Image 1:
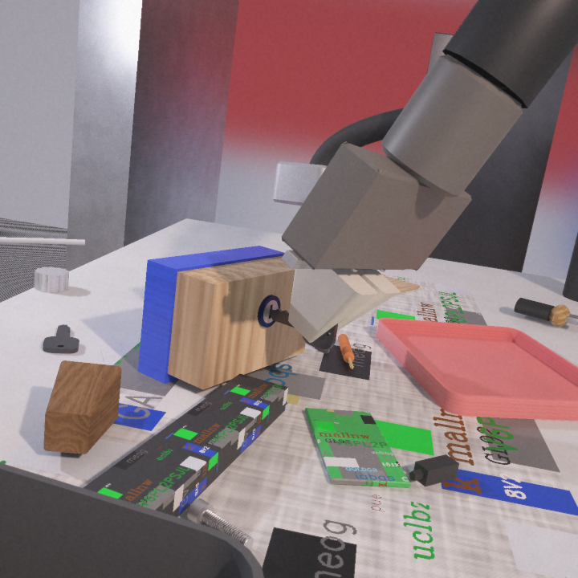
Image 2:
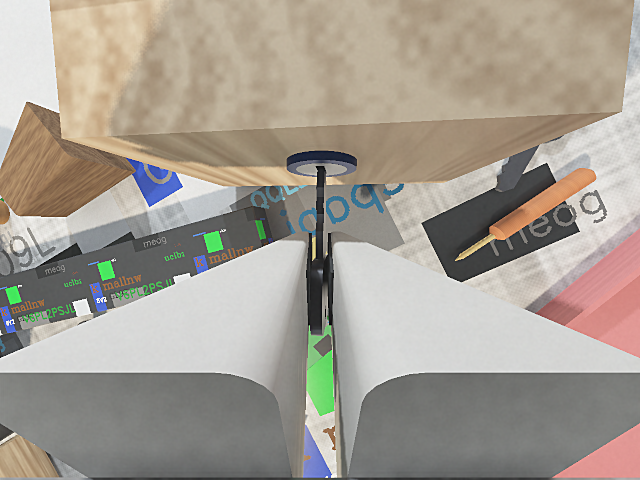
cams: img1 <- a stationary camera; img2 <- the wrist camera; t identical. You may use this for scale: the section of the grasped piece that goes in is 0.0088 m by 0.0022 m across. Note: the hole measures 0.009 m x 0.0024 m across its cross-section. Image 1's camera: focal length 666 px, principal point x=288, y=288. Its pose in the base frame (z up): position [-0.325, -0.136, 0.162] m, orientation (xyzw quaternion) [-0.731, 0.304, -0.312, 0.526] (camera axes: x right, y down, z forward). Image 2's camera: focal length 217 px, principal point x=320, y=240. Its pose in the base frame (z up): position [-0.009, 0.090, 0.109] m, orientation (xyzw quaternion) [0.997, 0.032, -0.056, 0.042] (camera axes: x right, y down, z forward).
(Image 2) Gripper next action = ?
It's lined up and straight, so slide it straight in.
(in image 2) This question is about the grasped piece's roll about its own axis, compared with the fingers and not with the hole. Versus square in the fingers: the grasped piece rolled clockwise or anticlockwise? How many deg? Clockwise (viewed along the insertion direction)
Anticlockwise, 7 degrees
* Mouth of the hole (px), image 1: x=270, y=311
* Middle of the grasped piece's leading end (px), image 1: x=270, y=311
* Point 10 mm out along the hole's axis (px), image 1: x=283, y=316
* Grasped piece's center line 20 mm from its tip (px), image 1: x=297, y=320
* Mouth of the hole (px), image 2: x=321, y=169
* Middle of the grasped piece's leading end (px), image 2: x=321, y=170
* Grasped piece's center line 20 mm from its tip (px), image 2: x=321, y=238
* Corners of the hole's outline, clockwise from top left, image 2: x=315, y=166, x=324, y=165, x=326, y=173, x=319, y=173
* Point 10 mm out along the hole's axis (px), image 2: x=321, y=204
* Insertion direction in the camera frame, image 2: [0.00, -1.00, -0.08]
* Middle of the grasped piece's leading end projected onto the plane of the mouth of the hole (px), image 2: x=321, y=169
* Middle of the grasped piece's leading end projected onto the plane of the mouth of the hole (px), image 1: x=270, y=311
